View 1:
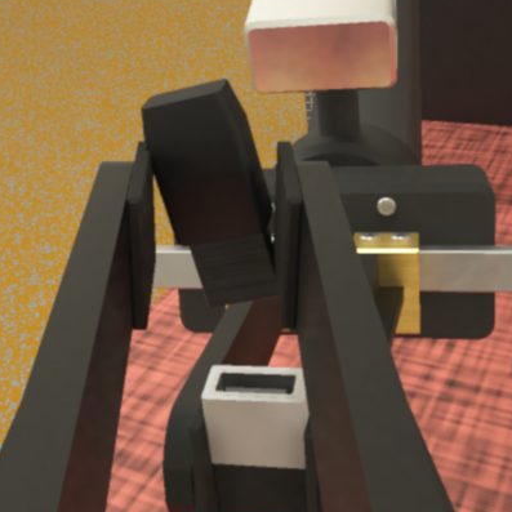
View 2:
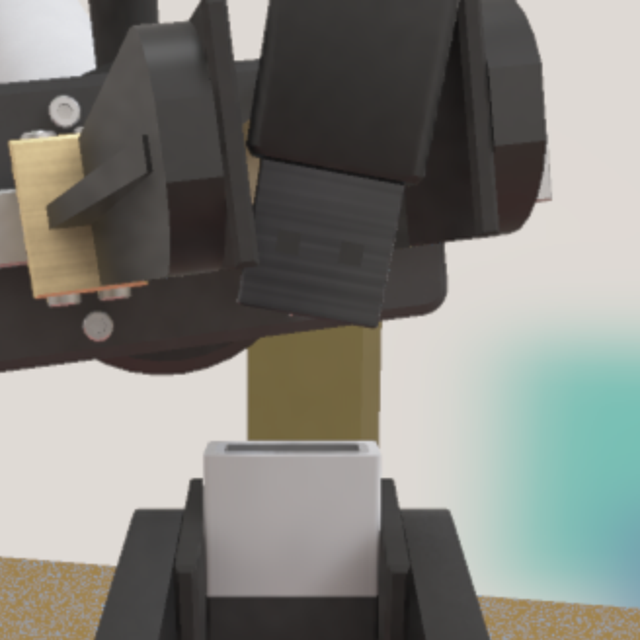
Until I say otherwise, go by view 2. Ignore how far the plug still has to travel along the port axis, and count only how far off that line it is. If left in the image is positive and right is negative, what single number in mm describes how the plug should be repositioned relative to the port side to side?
+1.3 mm

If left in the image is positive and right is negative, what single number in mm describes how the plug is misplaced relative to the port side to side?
-1.3 mm

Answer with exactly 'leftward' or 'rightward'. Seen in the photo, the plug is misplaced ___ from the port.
rightward

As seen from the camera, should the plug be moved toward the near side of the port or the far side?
far

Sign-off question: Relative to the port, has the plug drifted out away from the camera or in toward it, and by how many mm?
In toward the camera, 6.0 mm

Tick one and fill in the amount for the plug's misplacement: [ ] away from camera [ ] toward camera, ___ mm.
Toward camera, 6.0 mm

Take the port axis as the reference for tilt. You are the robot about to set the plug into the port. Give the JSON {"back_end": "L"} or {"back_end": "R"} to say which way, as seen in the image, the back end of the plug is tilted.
{"back_end": "R"}
